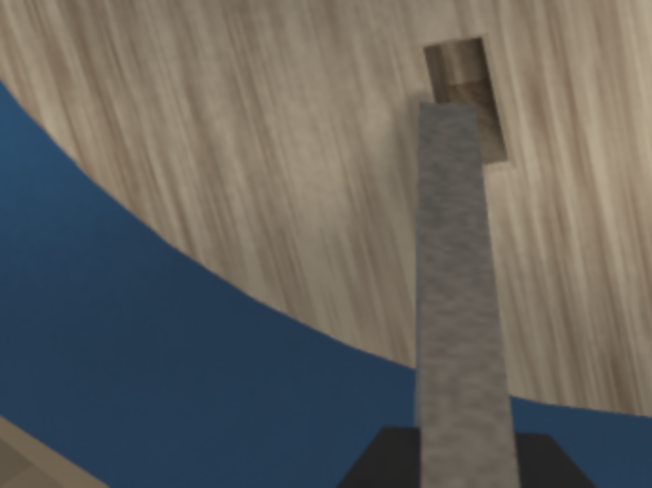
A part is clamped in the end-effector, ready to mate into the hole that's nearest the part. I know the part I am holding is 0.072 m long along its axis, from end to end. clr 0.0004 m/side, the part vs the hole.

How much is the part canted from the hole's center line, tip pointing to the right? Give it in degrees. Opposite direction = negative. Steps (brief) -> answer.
Tip at (444, 168)
30 mm back along its center line: (452, 320)
If it were straight, that would be at (446, 358)
The difference has a component of 7.1 px to the right
At about 12.3 px/mm, that's 7.1 / 12.3 = 0.6 mm
Its back end leans asin(0.6 / 30) = 1° that way, so its tip points to the left
Final answer: -1

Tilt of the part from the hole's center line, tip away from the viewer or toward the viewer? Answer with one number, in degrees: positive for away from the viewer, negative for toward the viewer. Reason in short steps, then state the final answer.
Tip at (444, 168)
30 mm back along its center line: (452, 320)
If it were straight, that would be at (446, 358)
The difference has a component of 36.4 px toward the viewer
At about 10.19 px/mm, that's 36.4 / 10.19 = 3.6 mm
Its back end leans asin(3.6 / 30) = 7° that way, so its tip points away from the viewer
Final answer: +7

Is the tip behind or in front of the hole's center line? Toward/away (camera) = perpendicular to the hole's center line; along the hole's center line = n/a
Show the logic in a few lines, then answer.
Tip at (444, 168), hole at (466, 108)
Gap along the axis ≈ 7.6 mm
Pushed straight in, it lands at (444, 131)
Its miss has a component of 23.1 px away from the viewer
Scale that way ≈ 8.23 px/mm
Offset = 23.1 / 8.23 = 2.8 mm
Final answer: Behind

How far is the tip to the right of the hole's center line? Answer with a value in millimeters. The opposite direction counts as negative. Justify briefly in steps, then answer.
Tip at (444, 168), hole at (466, 108)
Gap along the axis ≈ 7.6 mm
Pushed straight in, it lands at (444, 131)
Its miss has a component of 22.1 px to the left
Scale that way ≈ 9.32 px/mm
Offset = 22.1 / 9.32 = 2.4 mm
Final answer: -2.4

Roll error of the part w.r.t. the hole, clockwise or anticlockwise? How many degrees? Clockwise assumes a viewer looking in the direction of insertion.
Clockwise, 13 degrees

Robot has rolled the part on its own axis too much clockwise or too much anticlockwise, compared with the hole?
clockwise
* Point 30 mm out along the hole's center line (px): (472, 274)
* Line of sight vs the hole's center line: 28 degrees
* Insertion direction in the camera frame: [0.07, -0.34, 0.94]
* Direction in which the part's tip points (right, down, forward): [0.06, -0.23, 0.97]
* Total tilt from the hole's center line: 7 degrees
